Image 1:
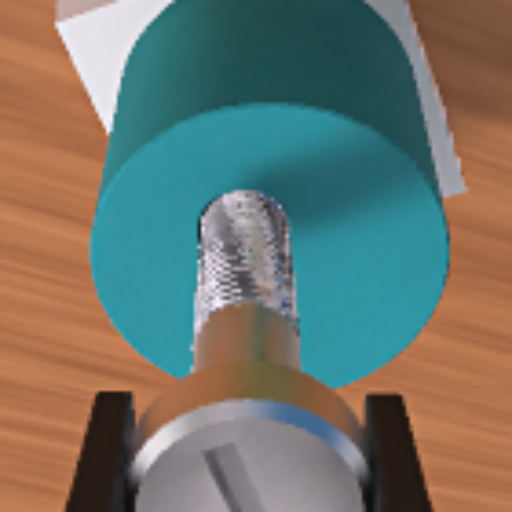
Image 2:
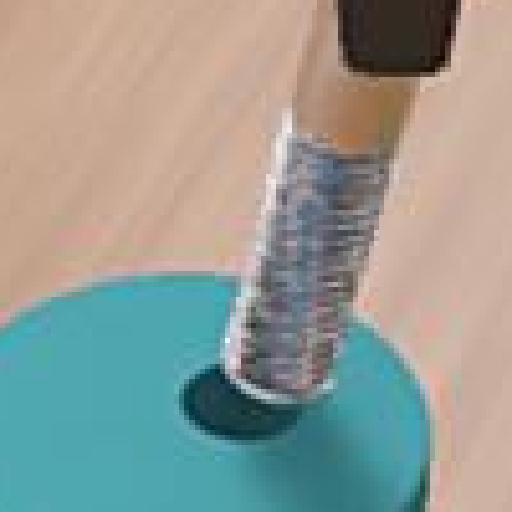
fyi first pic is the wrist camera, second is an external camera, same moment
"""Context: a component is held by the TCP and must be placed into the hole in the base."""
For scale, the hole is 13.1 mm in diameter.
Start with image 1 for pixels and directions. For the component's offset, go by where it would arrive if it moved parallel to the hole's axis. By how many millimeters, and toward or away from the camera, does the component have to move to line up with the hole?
3.4 mm away from the camera.
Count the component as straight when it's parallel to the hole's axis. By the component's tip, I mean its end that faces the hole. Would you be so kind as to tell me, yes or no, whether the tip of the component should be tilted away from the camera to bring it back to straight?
No
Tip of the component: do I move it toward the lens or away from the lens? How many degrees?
Toward the lens, 11°
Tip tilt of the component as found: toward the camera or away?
As found, the tip is tilted 11° away from the camera.
